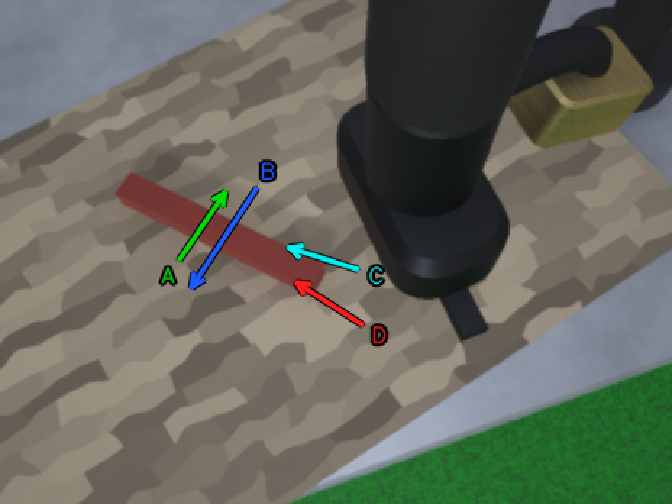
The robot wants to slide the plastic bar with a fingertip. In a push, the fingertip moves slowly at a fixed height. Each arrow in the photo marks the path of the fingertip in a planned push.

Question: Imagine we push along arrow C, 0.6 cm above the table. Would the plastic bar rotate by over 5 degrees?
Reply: No
